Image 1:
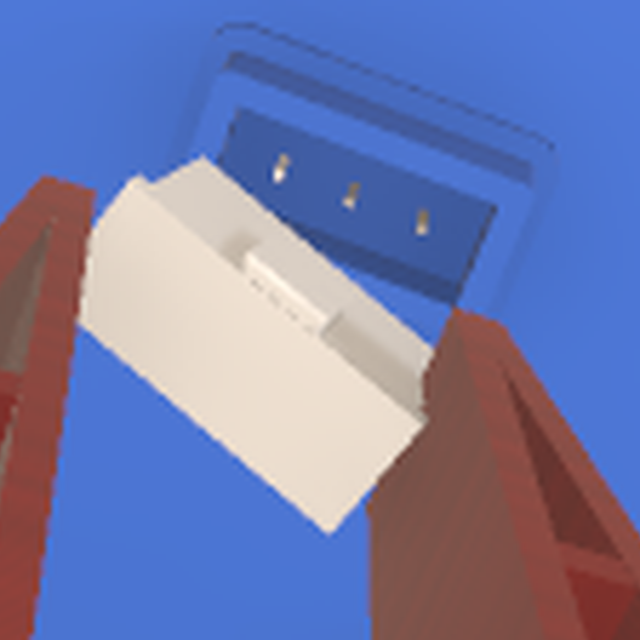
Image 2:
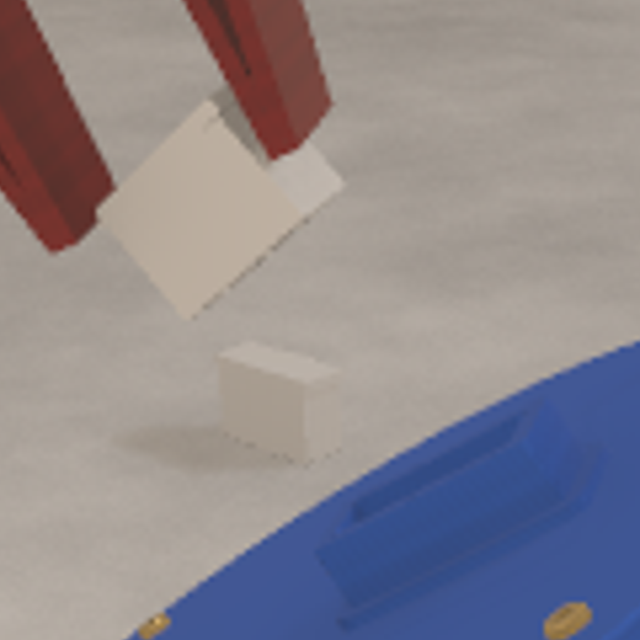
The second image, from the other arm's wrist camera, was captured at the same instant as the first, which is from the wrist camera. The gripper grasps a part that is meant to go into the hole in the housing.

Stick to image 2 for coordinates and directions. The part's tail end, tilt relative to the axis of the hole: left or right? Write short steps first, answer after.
Leading end at [266, 255]
10 mm back along its center line: [203, 181]
If it were straight, that would be at [212, 174]
The difference has a component of 11.0 px left
At about 9.77 px/mm, that's 11.0 / 9.77 = 1.1 mm
Its tail end leans asin(1.1 / 10) = 6° that way, so its leading end points right
=> left
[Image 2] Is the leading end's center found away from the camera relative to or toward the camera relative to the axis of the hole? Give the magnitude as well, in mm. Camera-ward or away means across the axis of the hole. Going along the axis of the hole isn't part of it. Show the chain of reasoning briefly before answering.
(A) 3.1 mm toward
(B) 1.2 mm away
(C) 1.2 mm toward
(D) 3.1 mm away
Image 2: leading end at [266, 255], hole at [429, 472]
Image 1: leading end at [288, 307], hole at [347, 207]
Let g be the gap along the axis, d the offset away from image 2's camera, and s the offset to the right in image 2
s ≈ -1.6 mm
In image 2 it looks 27.3 mm out along the axis: 0.98 g + 0.21 d = 27.3
In image 1 it looks 7.4 mm out along the axis: 0.29 g - 0.91 d - 0.3 s = 7.4
Solving: g = 27.6 mm, d = 1.2 mm
=> B
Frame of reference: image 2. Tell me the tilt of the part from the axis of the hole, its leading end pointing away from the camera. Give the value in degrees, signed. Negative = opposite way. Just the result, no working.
-7
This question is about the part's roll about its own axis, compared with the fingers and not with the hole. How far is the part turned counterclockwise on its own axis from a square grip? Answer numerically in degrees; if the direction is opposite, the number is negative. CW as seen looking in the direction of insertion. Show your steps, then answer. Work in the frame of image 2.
Across its leading end, its midline runs from [209, 306] to [326, 201]
Square in the fingers, that would run from [195, 316] to [339, 192]
So it's rolled about 18° clockwise
=> -18
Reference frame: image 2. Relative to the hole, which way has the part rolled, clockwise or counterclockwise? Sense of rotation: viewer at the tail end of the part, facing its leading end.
clockwise
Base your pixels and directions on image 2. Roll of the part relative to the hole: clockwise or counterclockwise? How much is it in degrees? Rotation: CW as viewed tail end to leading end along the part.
17° clockwise
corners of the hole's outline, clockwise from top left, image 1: [237, 105], [498, 205], [455, 308], [199, 209]
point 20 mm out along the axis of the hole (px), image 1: [323, 288]
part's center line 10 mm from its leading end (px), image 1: [252, 339]
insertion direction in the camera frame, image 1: [0.11, -0.35, 0.93]
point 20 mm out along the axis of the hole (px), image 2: [321, 310]
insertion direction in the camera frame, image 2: [0.56, 0.83, 0.03]
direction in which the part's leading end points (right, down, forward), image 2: [0.64, 0.76, -0.10]
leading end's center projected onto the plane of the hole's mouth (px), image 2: [415, 479]
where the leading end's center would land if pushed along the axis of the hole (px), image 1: [326, 193]
